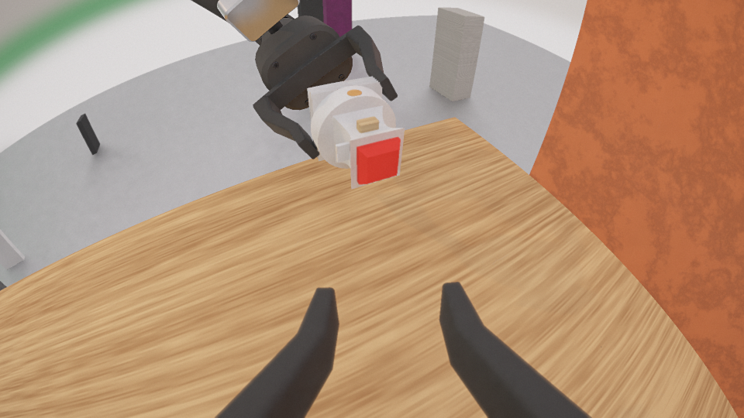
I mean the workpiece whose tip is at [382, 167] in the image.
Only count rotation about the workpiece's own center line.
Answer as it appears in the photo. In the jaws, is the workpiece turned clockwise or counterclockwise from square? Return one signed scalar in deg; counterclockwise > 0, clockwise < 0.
-29
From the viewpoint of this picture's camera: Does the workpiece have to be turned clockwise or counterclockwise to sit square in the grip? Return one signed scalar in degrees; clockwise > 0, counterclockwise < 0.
-29
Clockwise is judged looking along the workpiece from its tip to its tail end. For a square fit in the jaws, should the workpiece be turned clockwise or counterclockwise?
Counterclockwise
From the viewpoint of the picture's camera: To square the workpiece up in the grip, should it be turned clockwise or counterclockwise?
Counterclockwise
